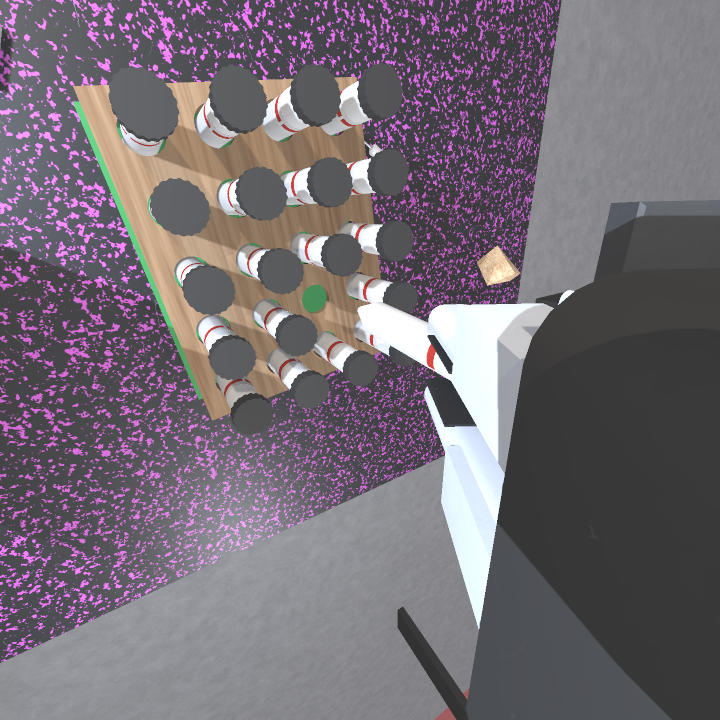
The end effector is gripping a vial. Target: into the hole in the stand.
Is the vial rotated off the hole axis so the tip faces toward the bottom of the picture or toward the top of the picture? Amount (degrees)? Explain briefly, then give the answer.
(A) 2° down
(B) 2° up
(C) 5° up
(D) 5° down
Tip at (360, 310)
50 mm back along its center line: (415, 338)
If it were straight, that would be at (414, 332)
The difference has a component of 4.5 px toward the bottom of the picture
At about 2.1 px/mm, that's 4.5 / 2.1 = 2.1 mm
Its back end leans asin(2.1 / 50) = 2° that way, so its tip points toward the top of the picture
=> B
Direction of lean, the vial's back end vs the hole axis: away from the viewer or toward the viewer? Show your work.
If it were straight, the vial would be seen about 34° from end-on
It's seen about 37° from end-on
Its back end leans 37 - 34 = 3° away from the viewer, so its tip points toward the viewer
=> away
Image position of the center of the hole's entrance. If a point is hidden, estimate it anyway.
(315, 299)
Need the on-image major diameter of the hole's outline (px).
29 px
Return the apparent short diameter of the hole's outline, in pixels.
26 px
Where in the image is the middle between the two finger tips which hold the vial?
(449, 357)
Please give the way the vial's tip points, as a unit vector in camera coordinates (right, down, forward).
[-0.53, -0.38, 0.76]
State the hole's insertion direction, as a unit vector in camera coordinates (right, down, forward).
[-0.51, -0.33, 0.80]
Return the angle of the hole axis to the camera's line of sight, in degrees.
26°
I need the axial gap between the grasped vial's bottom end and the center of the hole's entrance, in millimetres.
61.7 mm
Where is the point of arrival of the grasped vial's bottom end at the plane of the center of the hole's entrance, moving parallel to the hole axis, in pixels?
(317, 291)
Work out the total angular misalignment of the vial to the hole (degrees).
4°
